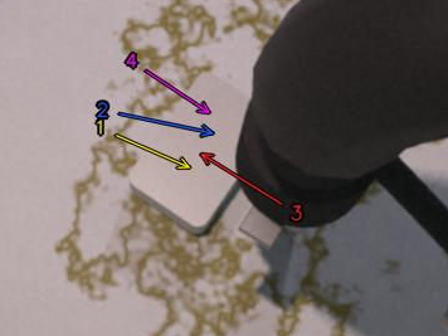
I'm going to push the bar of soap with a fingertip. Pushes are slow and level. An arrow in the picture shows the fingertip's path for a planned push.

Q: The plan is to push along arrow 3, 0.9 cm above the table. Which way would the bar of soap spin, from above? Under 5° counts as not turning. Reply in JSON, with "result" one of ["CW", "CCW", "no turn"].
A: {"result": "no turn"}
